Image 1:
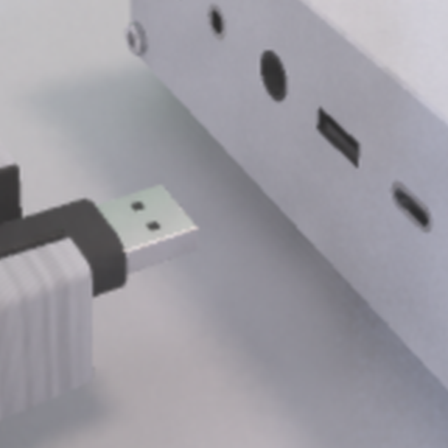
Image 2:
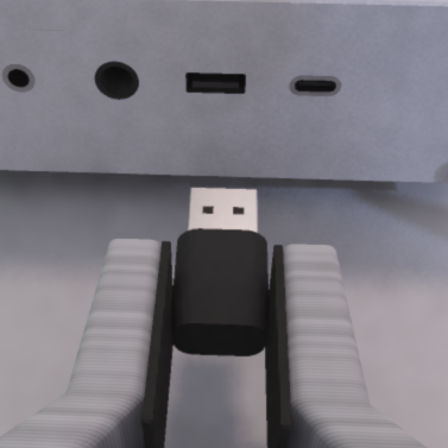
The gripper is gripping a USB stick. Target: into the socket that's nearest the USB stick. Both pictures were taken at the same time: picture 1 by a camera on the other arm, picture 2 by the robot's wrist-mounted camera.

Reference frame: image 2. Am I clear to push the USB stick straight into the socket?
No. Shift the USB stick 2.4 mm left and 4.1 mm toward the camera. Then push it straight in.
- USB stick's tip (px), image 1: (180, 216)
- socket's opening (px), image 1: (338, 136)
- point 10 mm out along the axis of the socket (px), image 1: (284, 152)
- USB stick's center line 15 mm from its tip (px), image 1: (87, 247)
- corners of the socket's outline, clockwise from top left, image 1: (318, 105), (360, 144), (357, 169), (316, 129)
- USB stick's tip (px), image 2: (223, 196)
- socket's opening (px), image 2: (215, 83)
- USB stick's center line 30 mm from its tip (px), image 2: (219, 334)
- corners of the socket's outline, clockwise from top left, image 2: (185, 72), (246, 73), (245, 94), (185, 92)
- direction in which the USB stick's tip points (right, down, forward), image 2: [0.04, -0.75, 0.66]
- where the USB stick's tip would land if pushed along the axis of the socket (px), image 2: (226, 100)
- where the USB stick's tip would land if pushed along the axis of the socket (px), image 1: (343, 165)
